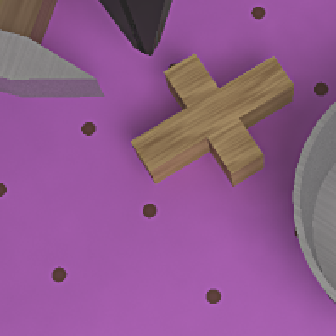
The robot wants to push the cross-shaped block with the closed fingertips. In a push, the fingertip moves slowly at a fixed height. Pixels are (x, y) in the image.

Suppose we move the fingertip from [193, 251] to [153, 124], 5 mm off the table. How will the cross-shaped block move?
It slides, and turns clockwise by about 40° (seen from above).
